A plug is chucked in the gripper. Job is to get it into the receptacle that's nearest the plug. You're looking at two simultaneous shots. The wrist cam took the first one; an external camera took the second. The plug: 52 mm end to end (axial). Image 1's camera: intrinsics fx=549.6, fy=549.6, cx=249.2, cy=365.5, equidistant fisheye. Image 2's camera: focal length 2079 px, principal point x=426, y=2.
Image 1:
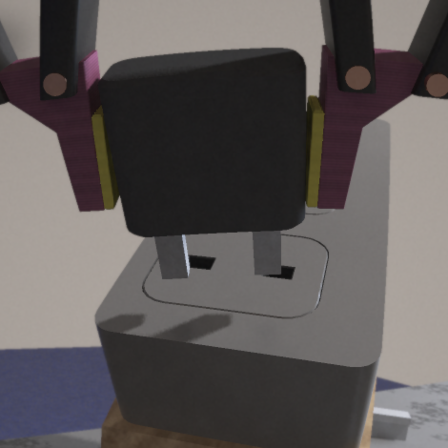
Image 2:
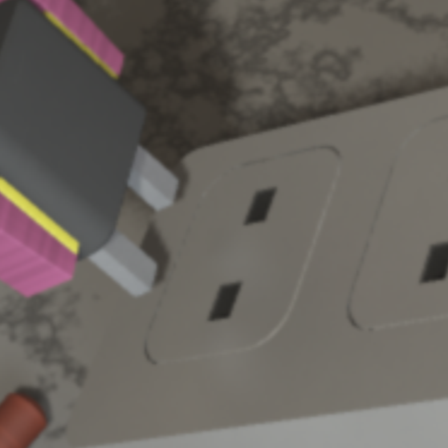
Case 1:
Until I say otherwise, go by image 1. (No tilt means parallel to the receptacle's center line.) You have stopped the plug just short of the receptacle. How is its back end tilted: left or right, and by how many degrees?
Left, 2°

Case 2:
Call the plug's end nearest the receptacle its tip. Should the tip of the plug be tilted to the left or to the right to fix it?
The tip should be tilted to the left.

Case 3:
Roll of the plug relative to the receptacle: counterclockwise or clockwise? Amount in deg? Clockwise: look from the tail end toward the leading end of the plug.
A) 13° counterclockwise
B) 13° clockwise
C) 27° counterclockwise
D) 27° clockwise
A

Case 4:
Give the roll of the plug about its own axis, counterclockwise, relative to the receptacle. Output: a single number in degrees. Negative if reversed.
13

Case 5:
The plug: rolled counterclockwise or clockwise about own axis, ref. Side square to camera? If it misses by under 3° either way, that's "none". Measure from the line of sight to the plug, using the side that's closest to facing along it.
clockwise

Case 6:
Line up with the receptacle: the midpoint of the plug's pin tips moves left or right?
right

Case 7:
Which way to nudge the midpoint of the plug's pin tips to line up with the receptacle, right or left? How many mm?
4.2 mm right

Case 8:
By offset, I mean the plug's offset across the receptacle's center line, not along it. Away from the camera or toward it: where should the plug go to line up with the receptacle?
Away from it

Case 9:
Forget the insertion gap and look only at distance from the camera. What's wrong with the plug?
Too close to the camera.
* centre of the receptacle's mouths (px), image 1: x=238, y=266
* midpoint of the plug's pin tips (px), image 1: x=221, y=272
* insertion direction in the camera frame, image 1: [0.01, 0.70, 0.72]
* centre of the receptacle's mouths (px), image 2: x=242, y=252
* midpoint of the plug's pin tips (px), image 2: x=158, y=238
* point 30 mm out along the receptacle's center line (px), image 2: x=140, y=160
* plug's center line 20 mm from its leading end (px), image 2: x=88, y=177
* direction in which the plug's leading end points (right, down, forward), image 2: [0.60, 0.63, 0.49]
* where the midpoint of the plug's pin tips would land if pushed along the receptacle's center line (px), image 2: x=187, y=263
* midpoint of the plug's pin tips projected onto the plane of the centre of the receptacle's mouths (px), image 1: x=223, y=300

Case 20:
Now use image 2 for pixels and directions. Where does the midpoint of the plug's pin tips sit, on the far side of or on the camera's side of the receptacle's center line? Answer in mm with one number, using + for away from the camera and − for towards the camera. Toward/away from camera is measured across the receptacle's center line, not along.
12.2

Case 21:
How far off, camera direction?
12.2 mm too far from the camera.
